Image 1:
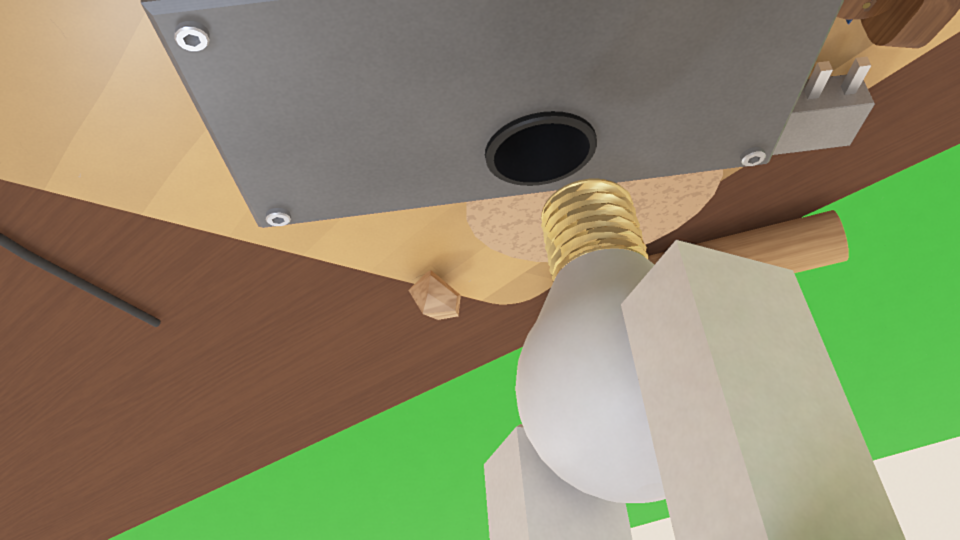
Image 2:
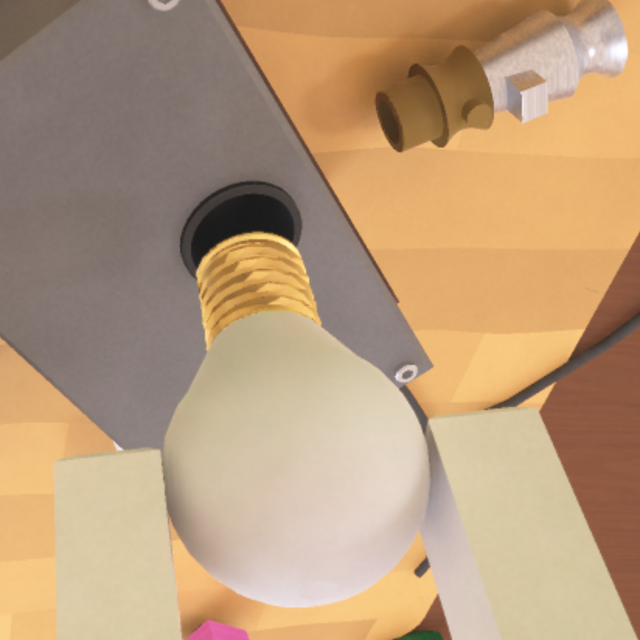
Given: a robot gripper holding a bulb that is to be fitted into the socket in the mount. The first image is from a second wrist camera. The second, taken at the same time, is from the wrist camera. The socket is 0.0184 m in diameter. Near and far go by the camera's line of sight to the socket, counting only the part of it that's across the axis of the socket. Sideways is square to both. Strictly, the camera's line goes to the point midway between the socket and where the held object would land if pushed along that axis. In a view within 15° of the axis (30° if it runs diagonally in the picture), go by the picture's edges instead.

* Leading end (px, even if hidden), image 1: (585, 209)
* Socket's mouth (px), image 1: (541, 154)
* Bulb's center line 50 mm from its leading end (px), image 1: (646, 462)
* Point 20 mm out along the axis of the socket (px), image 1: (560, 245)
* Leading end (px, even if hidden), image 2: (249, 270)
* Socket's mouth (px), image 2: (243, 240)
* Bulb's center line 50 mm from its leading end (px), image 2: (311, 558)
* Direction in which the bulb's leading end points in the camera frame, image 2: [-0.07, -0.74, 0.66]
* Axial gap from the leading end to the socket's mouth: 14 mm
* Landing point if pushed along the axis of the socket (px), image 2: (222, 222)
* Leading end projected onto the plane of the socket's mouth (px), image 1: (571, 147)
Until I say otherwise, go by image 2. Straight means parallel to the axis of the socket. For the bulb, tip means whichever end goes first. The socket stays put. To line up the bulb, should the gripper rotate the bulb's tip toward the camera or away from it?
Rotate the tip 3° away from the camera.
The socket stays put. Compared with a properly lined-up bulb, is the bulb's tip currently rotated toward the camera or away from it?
The tip is rotated 3° toward the camera.
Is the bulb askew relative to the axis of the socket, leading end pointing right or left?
Right
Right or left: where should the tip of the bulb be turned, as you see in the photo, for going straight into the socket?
left
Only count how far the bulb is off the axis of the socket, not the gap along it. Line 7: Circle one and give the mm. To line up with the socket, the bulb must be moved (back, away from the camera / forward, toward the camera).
Back, away from the camera, 6 mm
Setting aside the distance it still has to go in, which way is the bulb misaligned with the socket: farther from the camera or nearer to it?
Nearer
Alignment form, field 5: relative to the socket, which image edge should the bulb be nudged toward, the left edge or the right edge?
Right edge
